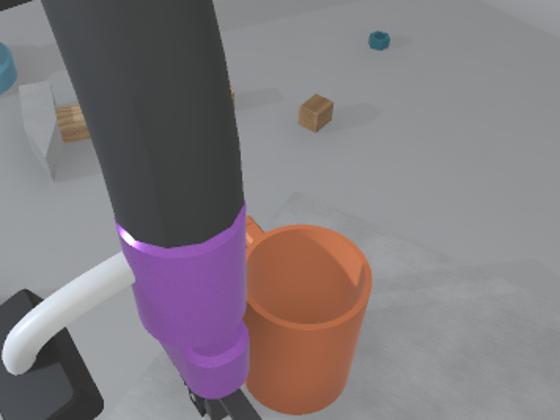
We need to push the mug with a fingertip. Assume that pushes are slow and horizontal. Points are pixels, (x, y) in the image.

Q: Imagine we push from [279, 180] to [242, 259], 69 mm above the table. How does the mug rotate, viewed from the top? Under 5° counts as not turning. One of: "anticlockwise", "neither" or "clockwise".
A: anticlockwise

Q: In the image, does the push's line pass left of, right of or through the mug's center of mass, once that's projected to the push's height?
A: Left of it
